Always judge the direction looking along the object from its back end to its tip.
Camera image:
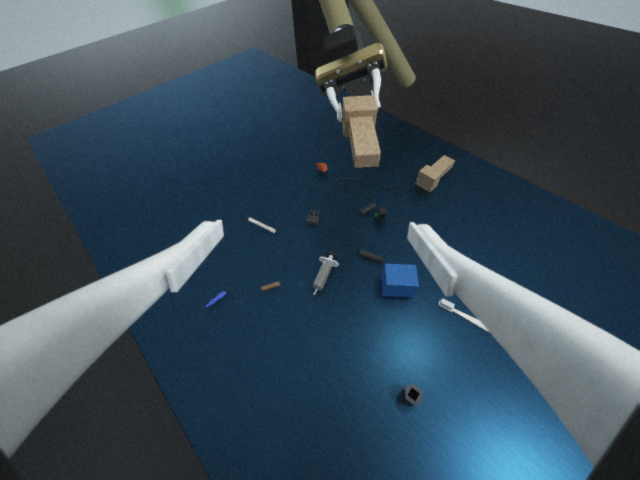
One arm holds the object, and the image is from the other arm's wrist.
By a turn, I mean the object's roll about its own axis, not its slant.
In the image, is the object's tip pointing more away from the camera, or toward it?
Toward
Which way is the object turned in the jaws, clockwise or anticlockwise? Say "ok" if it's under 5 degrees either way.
Anticlockwise
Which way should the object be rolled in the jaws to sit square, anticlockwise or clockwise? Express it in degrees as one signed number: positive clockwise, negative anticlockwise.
19
